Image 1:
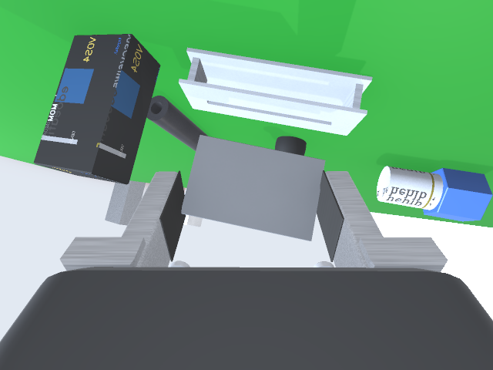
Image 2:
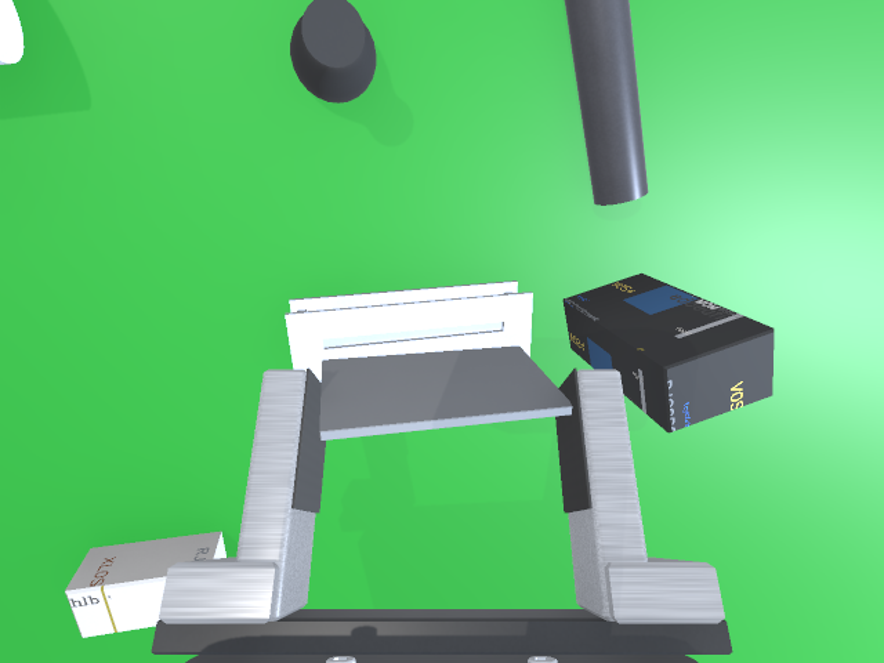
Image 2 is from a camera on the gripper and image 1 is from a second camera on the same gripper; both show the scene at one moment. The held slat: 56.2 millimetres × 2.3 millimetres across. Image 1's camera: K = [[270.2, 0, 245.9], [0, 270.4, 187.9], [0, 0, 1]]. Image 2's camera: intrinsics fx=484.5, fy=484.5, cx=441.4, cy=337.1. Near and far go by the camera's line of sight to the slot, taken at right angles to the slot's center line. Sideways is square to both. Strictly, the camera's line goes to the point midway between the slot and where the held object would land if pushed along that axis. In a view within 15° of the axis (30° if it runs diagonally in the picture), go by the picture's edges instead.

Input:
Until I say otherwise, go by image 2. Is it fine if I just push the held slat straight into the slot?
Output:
Not yet. Roll the held slat 2° counterclockwise, as seen from its back end. Then push it straight in.
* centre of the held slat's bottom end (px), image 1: (262, 147)
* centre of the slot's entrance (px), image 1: (268, 112)
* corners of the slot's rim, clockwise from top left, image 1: (206, 100), (333, 122), (331, 125), (207, 103)
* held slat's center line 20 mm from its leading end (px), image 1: (252, 191)
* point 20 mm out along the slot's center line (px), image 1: (260, 155)
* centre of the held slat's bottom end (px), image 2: (424, 355)
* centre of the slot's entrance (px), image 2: (416, 335)
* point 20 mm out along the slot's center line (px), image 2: (427, 361)
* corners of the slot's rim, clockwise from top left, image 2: (322, 339), (503, 321), (503, 331), (323, 349)
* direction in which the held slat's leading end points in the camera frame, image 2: [-0.21, -0.37, 0.90]
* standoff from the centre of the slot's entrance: 16.6 mm
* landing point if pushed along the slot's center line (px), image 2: (415, 335)
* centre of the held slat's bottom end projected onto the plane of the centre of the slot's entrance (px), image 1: (269, 112)
